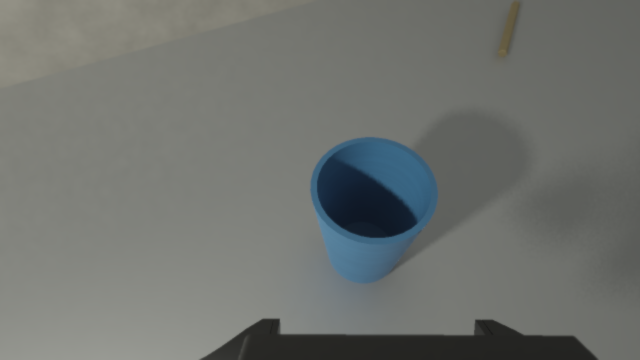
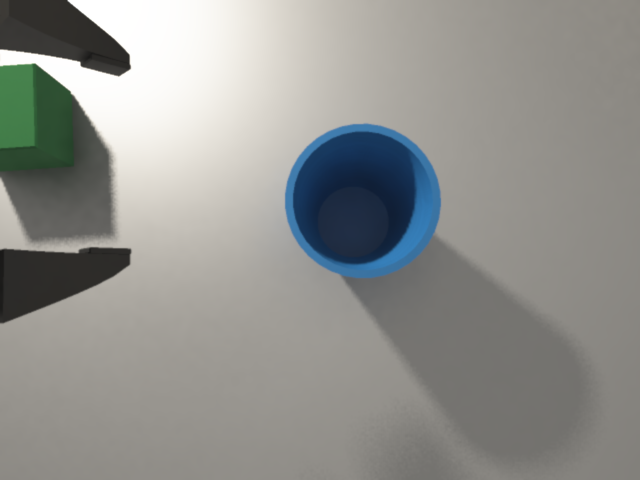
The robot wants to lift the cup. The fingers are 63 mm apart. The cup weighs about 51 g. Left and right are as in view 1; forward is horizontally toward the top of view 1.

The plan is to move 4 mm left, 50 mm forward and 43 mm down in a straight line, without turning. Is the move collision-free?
Yes.
